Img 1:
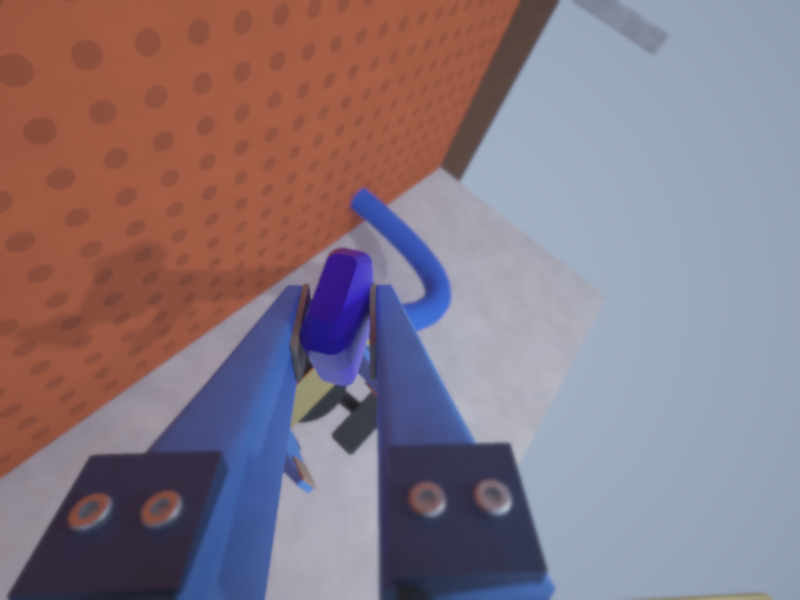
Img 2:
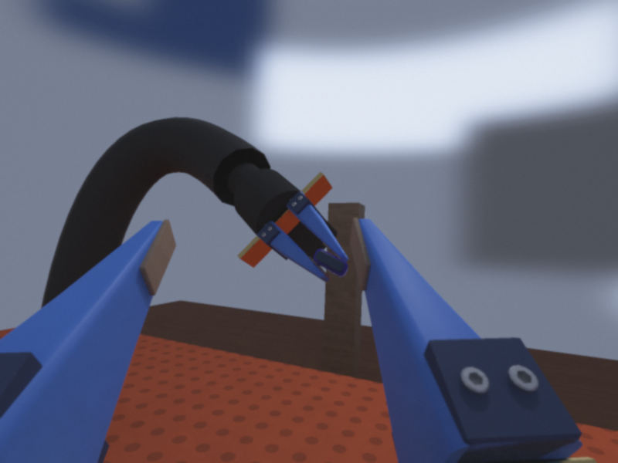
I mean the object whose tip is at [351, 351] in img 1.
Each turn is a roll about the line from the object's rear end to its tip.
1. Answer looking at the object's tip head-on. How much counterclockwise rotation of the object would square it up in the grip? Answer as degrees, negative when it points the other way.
-15

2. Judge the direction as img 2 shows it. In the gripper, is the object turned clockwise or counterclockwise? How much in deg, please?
Counterclockwise, 15°

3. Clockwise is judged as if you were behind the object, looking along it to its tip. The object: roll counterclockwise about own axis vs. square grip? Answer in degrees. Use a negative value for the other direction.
-15

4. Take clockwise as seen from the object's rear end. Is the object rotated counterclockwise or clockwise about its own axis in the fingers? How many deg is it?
Clockwise, 15°

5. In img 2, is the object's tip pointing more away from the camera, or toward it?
Toward
